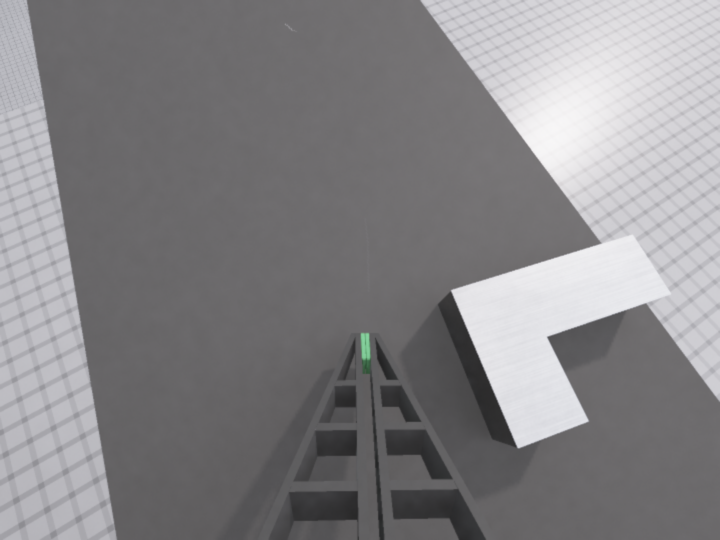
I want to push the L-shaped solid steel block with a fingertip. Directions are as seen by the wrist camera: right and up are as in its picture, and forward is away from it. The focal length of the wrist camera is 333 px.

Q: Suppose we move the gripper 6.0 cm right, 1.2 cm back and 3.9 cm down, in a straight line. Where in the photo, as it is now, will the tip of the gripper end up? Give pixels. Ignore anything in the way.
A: (525, 450)

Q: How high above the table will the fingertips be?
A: 1.1 cm

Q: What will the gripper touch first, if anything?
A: The L-shaped solid steel block

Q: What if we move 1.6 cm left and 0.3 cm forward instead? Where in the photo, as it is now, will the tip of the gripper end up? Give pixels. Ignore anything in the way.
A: (327, 339)

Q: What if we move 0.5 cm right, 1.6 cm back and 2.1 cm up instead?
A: (378, 293)
